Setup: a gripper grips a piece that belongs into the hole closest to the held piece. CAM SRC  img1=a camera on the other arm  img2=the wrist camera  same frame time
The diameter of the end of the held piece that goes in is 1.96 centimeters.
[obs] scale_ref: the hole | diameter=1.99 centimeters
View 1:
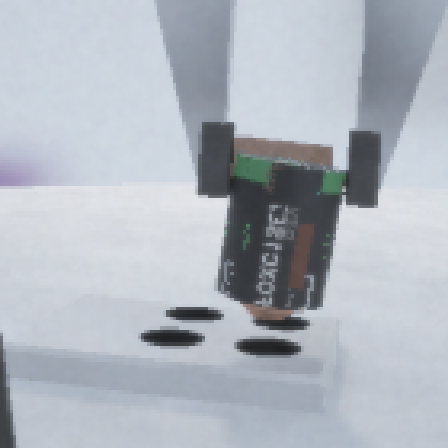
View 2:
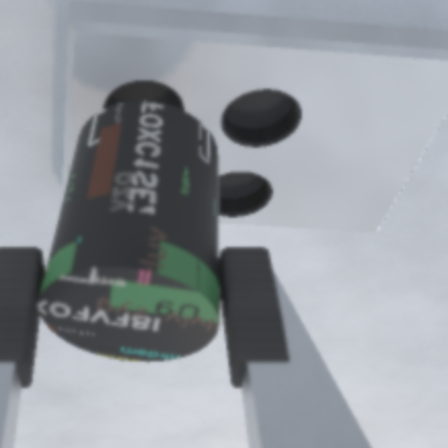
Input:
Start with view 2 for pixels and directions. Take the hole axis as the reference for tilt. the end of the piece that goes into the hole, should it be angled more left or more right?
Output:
left

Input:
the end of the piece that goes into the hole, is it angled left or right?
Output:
right

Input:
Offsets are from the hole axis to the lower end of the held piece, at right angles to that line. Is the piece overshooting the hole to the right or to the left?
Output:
right

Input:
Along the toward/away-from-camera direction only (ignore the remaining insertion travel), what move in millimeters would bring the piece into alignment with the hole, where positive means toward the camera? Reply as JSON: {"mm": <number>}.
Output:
{"mm": -2.4}

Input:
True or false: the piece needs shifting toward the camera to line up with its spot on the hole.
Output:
False
